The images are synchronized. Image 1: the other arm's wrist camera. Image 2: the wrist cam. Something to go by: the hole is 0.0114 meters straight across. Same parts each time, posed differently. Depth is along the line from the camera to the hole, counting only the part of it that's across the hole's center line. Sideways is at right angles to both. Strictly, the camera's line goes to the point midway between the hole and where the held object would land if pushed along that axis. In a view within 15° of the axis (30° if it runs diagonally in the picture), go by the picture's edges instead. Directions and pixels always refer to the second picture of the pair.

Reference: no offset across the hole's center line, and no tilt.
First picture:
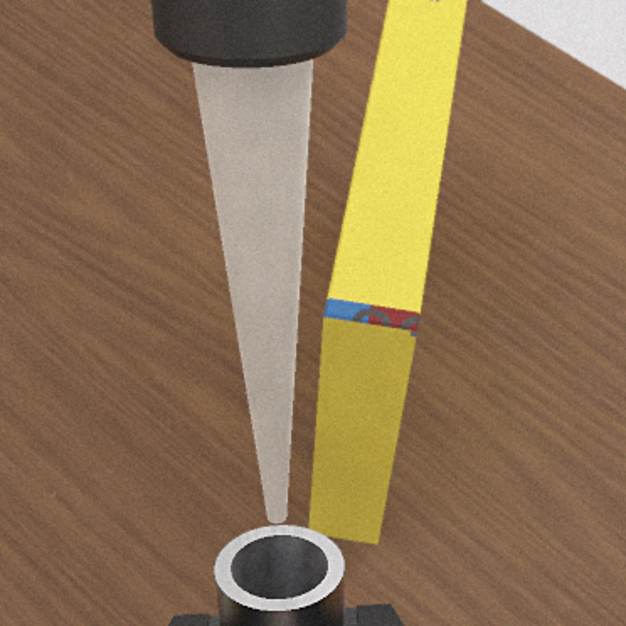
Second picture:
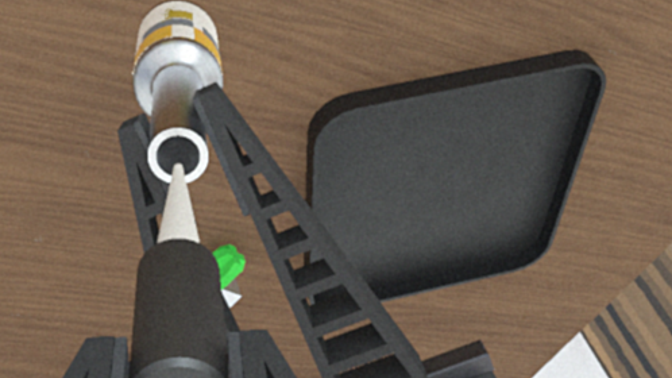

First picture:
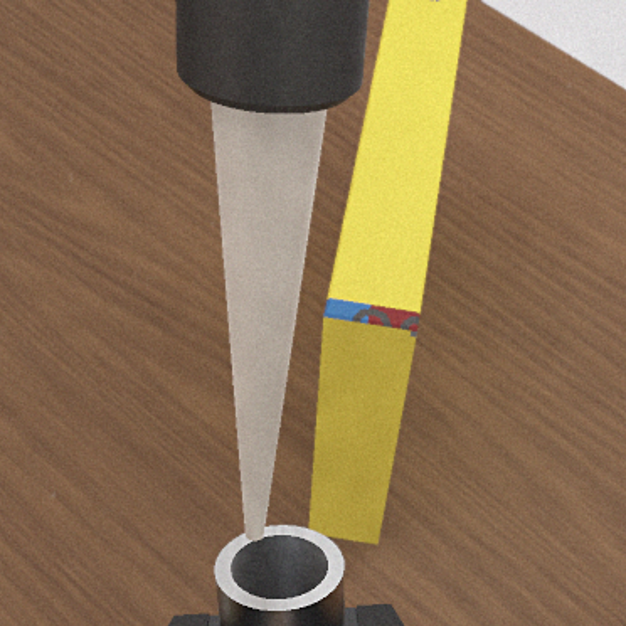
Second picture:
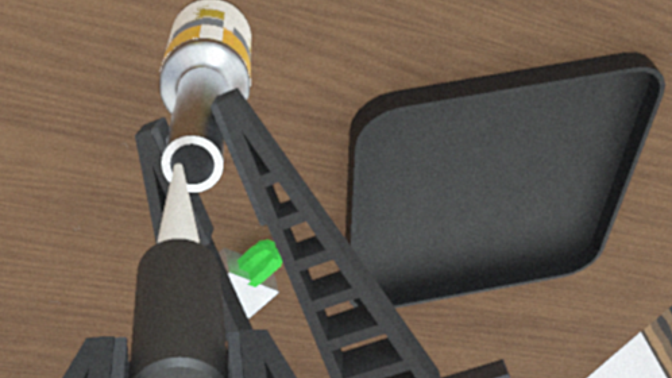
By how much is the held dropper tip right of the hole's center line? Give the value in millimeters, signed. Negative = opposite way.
-3.3
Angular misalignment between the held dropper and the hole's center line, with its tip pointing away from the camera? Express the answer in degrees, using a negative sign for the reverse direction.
+2.0
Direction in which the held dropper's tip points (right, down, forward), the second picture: [-0.06, -0.48, 0.87]

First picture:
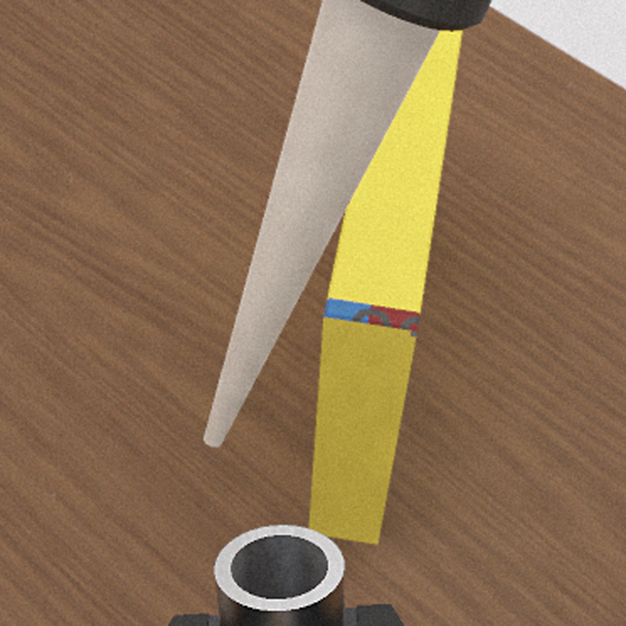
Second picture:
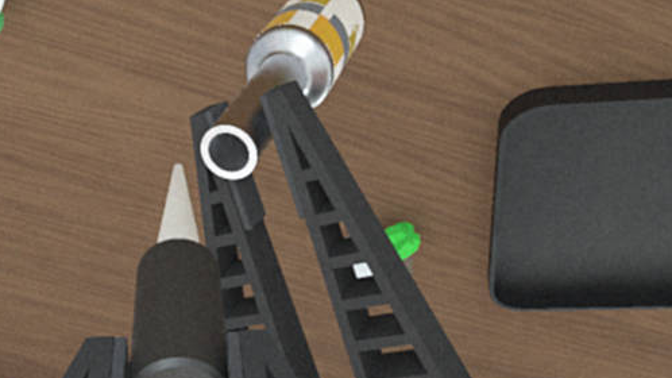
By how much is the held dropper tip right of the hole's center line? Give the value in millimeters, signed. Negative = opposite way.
-7.8
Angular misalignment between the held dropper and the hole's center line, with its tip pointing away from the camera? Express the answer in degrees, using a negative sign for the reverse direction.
+16.0
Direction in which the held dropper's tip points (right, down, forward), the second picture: [-0.06, -0.48, 0.87]
